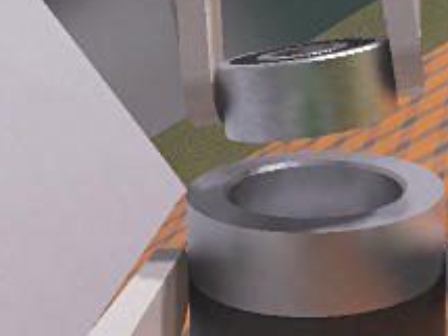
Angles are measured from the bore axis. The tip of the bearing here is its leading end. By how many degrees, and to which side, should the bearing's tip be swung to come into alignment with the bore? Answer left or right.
7 degrees, left
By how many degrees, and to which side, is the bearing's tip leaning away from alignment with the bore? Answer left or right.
7 degrees, right
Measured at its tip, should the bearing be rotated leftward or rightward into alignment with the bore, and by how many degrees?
Leftward, 7°
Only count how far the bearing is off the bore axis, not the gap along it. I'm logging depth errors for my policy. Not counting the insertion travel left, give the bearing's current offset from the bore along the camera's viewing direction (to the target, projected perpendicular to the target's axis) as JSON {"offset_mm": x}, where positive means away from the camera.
{"offset_mm": -3.1}
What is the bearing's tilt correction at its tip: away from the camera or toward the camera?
The tip needs 4° away from the camera.
